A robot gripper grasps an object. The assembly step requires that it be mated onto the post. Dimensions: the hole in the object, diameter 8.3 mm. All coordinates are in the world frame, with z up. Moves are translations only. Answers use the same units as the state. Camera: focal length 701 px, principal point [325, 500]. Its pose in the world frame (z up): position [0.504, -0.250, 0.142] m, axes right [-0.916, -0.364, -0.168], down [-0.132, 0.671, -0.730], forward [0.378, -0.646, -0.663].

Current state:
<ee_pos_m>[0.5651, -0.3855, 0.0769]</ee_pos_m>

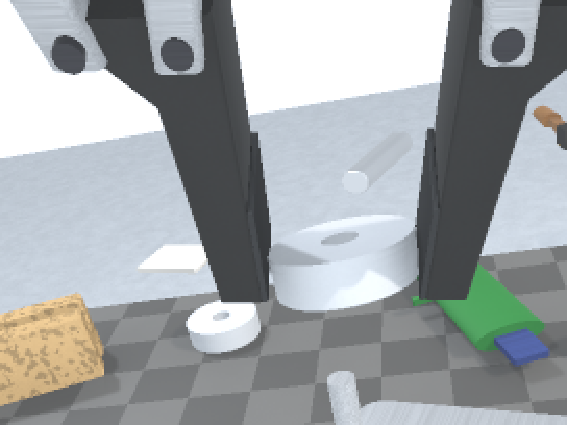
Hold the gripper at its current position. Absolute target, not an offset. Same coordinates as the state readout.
[0.5651, -0.3855, 0.0769]
